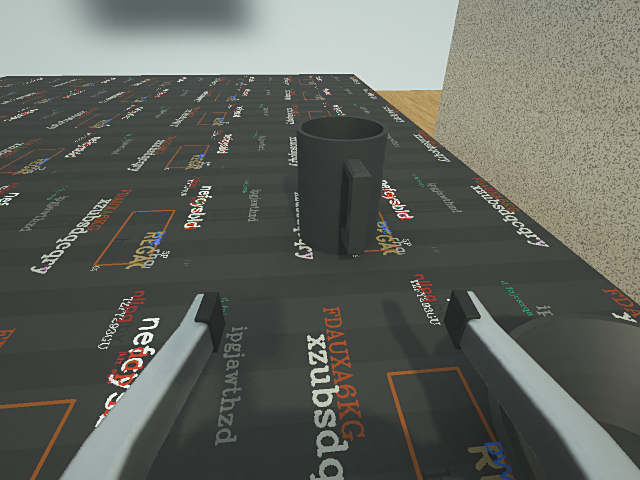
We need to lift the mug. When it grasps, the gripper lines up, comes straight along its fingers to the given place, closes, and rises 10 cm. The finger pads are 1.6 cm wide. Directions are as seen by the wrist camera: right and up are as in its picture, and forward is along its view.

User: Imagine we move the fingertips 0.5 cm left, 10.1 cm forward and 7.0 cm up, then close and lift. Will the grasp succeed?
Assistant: Yes.

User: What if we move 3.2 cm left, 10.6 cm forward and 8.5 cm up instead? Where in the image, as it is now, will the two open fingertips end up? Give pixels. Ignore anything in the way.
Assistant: (220, 163) and (350, 163)

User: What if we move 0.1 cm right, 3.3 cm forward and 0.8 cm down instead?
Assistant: (242, 311) and (425, 309)
